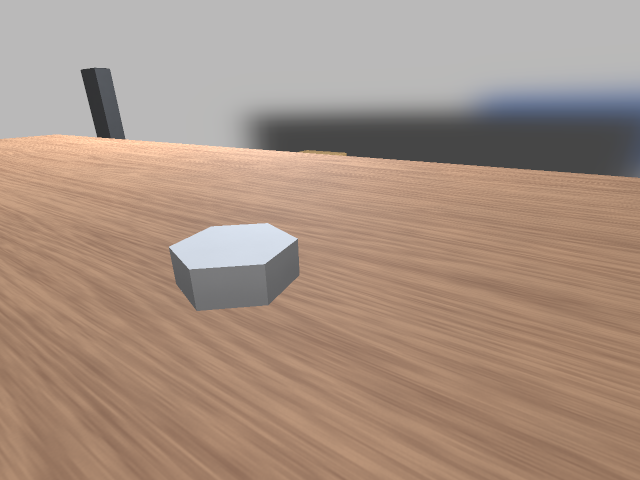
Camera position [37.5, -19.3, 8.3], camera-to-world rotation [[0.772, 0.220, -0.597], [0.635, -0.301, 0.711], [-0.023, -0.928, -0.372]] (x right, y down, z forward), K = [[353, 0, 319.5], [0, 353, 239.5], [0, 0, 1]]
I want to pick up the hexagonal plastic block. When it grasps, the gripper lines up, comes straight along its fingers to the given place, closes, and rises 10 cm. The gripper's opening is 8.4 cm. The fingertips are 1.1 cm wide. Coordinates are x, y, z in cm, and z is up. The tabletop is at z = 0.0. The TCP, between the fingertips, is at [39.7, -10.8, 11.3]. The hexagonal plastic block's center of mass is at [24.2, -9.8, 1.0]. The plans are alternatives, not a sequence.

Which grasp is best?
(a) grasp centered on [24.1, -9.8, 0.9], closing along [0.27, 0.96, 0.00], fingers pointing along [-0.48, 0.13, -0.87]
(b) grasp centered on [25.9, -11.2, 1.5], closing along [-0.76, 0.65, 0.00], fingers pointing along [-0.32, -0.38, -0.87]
(a)

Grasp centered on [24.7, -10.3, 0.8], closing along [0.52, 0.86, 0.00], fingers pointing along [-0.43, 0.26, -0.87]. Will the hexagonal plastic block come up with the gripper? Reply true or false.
true

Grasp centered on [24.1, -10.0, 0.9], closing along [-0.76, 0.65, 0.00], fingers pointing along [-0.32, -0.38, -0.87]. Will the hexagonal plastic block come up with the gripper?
Yes

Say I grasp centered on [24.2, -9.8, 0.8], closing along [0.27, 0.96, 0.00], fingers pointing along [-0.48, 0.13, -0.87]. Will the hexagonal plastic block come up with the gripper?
Yes

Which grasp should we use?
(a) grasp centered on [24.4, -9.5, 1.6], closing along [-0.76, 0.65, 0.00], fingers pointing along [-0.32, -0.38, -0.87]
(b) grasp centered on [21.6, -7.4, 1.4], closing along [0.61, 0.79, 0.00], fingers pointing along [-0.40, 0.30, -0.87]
(a)

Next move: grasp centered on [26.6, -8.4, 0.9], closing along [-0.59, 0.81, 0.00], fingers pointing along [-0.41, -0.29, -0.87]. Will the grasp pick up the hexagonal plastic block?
No

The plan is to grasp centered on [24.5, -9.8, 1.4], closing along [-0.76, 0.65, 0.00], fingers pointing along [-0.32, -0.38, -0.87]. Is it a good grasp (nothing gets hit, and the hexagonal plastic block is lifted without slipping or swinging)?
Yes
